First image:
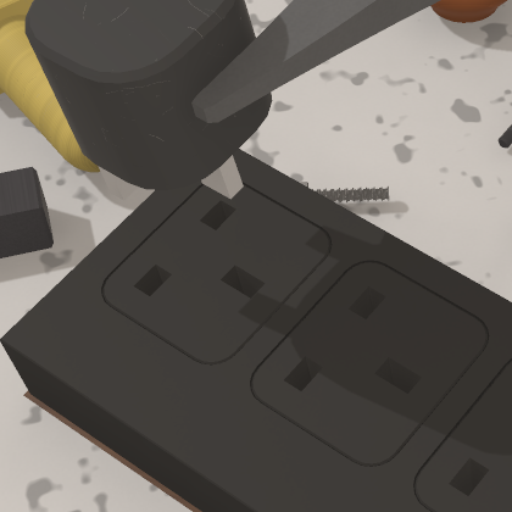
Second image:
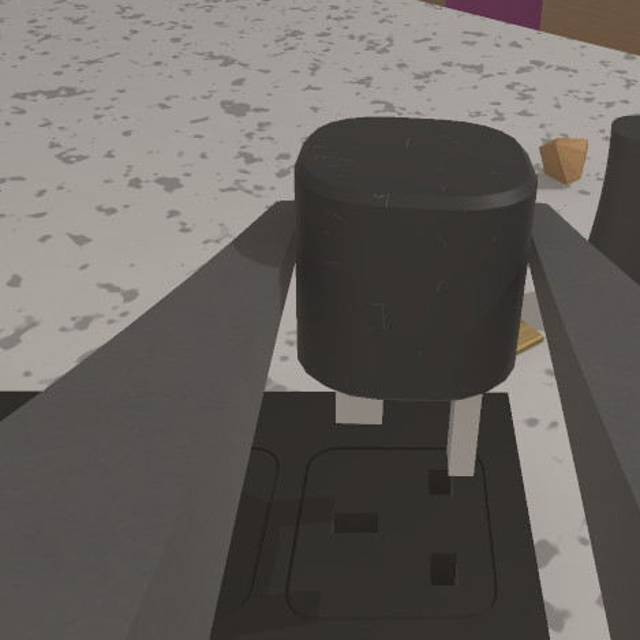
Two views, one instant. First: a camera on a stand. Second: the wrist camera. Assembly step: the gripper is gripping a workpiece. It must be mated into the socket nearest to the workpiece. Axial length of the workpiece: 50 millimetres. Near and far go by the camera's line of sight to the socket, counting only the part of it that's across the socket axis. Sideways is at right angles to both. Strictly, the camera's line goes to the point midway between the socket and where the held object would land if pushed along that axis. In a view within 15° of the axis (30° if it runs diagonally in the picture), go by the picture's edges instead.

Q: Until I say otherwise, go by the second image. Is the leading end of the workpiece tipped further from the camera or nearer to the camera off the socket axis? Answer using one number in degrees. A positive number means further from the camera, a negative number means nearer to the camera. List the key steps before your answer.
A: Leading end at (402, 419)
30 mm back along its center line: (410, 268)
If it were straight, that would be at (402, 270)
The difference has a component of 1.8 px further from the camera
At about 3.06 px/mm, that's 1.8 / 3.06 = 0.6 mm
Its tail end leans asin(0.6 / 30) = 1° that way, so its leading end points nearer to the camera
Final answer: -1

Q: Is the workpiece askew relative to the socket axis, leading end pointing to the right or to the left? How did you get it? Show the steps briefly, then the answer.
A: Leading end at (402, 419)
30 mm back along its center line: (410, 268)
If it were straight, that would be at (402, 270)
The difference has a component of 8.0 px to the right
At about 6.32 px/mm, that's 8.0 / 6.32 = 1.3 mm
Its tail end leans asin(1.3 / 30) = 2° that way, so its leading end points to the left
Final answer: Left

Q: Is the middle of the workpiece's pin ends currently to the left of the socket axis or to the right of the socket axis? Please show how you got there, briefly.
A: Leading end at (402, 419), socket at (393, 522)
Gap along the axis ≈ 28.5 mm
Pushed straight in, it lands at (401, 537)
Its miss has a component of 8.3 px to the right
Scale that way ≈ 5.17 px/mm
Offset = 8.3 / 5.17 = 1.6 mm
Final answer: Right

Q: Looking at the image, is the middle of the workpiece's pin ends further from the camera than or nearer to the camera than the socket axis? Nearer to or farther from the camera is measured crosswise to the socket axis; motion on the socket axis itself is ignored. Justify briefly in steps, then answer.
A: The second image: leading end at (402, 419), socket at (393, 522)
The first image: leading end at (196, 171), socket at (217, 266)
Let g be the gap along the axis, d the offset away from the second image's camera, and s the offset to the right in the second image
s ≈ 1.6 mm
In the second image it looks 17.0 mm out along the axis: 0.69 g + 0.73 d - 0.01 s = 17.0
In the first image it looks 20.1 mm out along the axis: 0.61 g - 0.46 d + 0.65 s = 20.1
Solving: g = 28.5 mm, d = -3.6 mm
Final answer: Nearer

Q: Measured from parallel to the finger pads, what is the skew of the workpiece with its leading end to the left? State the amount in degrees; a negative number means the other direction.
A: 2
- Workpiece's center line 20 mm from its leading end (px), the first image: (172, 107)
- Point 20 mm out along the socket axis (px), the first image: (199, 211)
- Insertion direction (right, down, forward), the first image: [0.03, 0.57, 0.82]
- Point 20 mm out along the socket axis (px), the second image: (393, 443)
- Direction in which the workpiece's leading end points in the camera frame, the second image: [-0.06, 0.90, 0.43]
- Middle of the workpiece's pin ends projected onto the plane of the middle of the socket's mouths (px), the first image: (222, 252)
